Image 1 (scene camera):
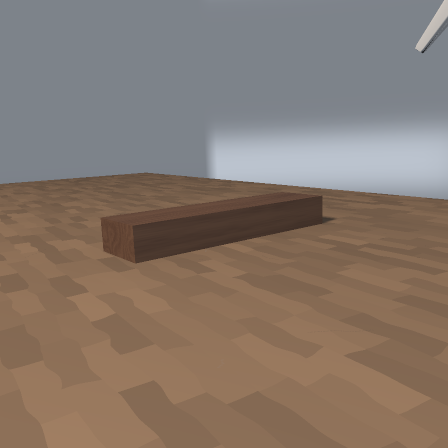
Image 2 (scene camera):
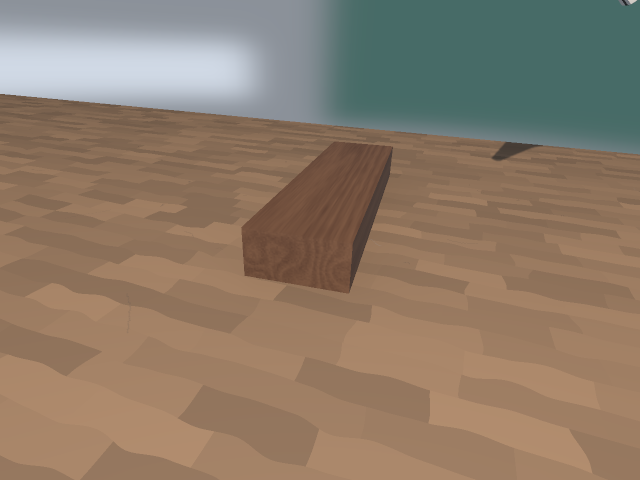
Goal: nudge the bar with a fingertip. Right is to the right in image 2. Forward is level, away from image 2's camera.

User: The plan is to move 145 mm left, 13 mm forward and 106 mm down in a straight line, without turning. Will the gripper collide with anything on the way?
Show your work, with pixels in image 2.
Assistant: Path of the gripper's tip: (624, 2) to (306, 199)
Height above the table: 106 mm to 1 mm
After 142 mm, a finger hits the bar at (362, 169).
Answer: Yes.
